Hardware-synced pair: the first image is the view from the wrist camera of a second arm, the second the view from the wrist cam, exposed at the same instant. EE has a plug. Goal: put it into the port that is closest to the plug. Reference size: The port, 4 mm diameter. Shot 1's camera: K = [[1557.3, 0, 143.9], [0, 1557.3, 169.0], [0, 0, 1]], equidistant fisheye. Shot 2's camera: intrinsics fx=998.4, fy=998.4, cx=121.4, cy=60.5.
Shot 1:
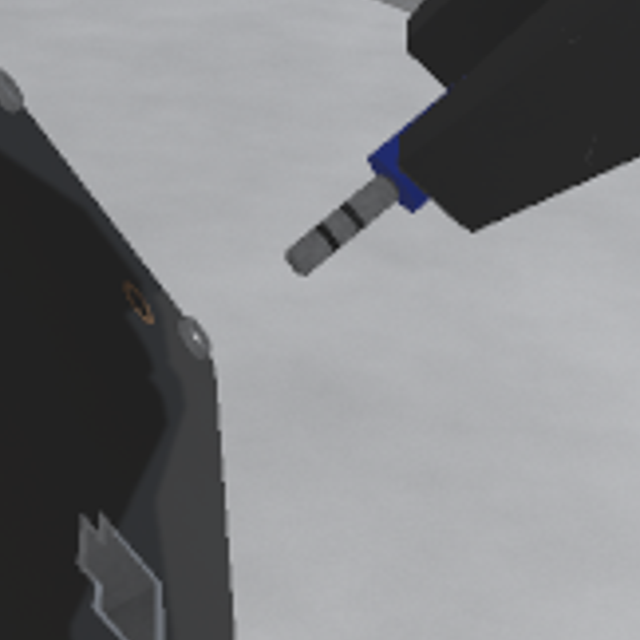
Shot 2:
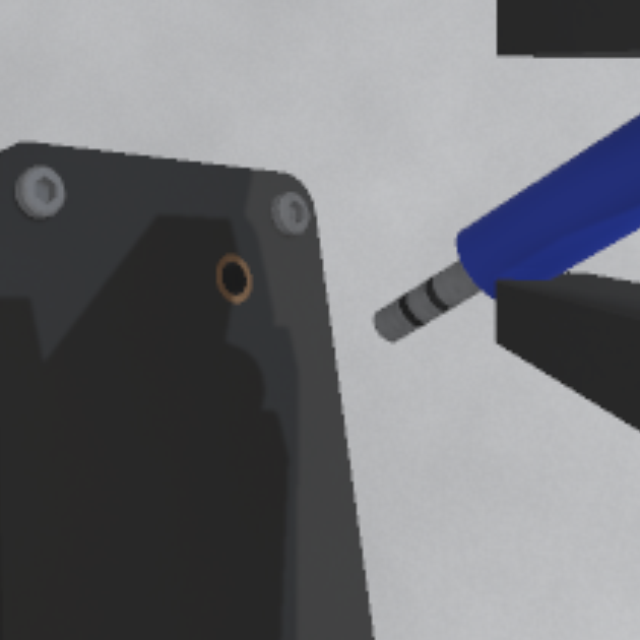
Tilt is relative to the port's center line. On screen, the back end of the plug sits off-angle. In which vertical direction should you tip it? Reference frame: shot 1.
Down
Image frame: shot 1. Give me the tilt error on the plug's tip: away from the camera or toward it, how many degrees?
Toward the camera, 17°
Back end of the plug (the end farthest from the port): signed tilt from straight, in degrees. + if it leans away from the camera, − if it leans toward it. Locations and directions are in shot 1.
17°
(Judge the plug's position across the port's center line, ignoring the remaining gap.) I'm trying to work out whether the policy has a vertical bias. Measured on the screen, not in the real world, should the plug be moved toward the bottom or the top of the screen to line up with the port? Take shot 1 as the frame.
Top
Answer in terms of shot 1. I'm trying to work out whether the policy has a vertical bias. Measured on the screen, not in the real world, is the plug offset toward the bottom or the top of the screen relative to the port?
Bottom
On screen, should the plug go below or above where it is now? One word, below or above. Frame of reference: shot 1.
above
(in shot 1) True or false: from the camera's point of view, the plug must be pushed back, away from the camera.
True
